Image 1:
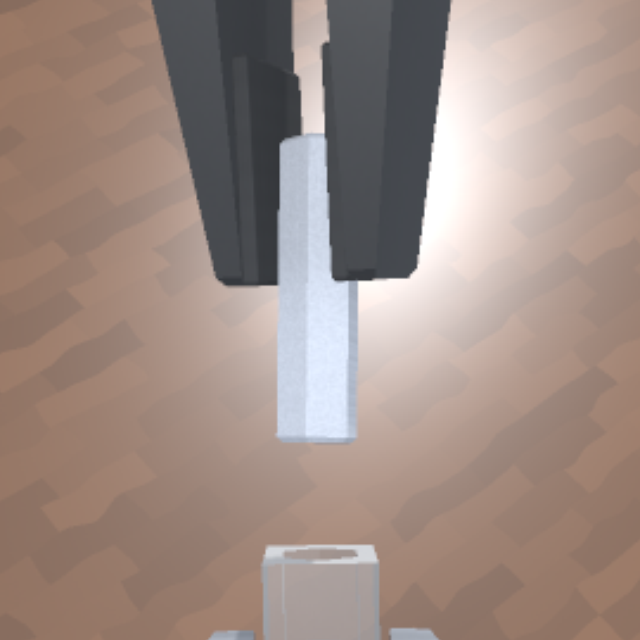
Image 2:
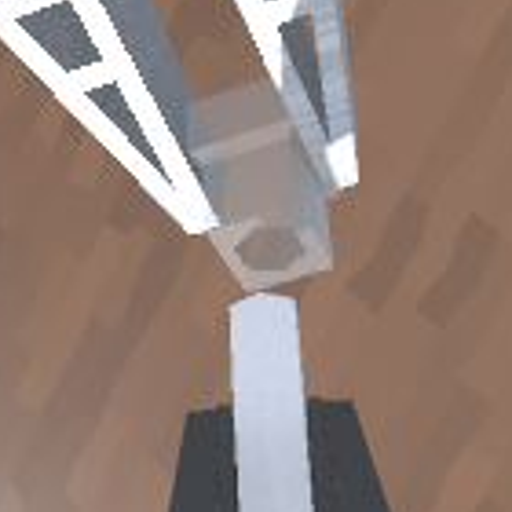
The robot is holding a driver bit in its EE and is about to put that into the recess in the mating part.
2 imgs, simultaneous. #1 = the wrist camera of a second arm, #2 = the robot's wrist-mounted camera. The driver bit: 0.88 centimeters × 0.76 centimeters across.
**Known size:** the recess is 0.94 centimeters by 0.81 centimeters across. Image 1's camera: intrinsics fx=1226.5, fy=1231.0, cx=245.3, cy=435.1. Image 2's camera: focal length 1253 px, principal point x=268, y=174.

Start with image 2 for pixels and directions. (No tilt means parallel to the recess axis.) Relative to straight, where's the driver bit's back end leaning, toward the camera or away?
It's leaning away from the camera.

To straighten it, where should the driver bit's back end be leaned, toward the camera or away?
It should be leaned toward the camera.

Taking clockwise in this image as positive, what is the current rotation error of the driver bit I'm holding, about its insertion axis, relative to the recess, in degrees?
+14.9°

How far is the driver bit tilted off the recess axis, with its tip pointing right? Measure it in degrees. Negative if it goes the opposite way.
0.2

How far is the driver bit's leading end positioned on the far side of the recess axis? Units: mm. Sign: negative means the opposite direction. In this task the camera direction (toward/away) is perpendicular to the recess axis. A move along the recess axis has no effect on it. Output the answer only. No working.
-4.2

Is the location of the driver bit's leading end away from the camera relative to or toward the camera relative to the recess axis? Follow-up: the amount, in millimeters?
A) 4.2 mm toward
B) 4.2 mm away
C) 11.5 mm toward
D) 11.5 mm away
A

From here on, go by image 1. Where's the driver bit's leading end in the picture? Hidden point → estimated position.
x=316, y=442

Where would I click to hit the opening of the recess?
x=320, y=554

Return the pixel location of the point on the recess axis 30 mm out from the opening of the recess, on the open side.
x=314, y=278

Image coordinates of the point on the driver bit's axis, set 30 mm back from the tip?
x=319, y=159

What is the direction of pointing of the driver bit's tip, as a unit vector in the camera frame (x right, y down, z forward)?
[-0.01, 1.00, -0.02]

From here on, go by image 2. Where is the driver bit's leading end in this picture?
x=263, y=309

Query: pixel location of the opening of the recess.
x=270, y=249

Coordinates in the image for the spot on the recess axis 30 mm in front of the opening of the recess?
x=286, y=458

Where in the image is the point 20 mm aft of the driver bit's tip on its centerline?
x=274, y=467

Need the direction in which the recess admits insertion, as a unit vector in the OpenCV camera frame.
[-0.06, -0.72, 0.69]

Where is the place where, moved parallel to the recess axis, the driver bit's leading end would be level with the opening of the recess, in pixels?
x=258, y=228

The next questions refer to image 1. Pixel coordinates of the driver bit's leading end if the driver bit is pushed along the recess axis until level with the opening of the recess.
x=319, y=560
